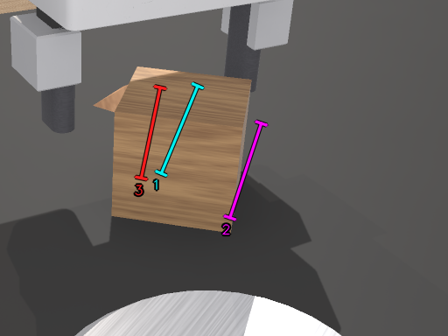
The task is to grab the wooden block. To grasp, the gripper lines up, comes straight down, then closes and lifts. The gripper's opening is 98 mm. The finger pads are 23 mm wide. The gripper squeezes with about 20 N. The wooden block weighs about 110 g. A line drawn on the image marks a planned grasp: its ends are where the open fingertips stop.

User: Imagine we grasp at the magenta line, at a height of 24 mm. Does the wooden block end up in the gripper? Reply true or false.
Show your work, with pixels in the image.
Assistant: Open fingertips: (229, 217) and (261, 123)
Way in: clear.
The fingers overlap it by 34 mm from their tips.
Width at the pads: 54 mm
Once gripped, the pads press on it about 5° from head-on.
Weight: about 110 g
Center of mass: (182, 146), 28 mm horizontally from the middle of where it's gripped
The pads can hold that.
Answer: true
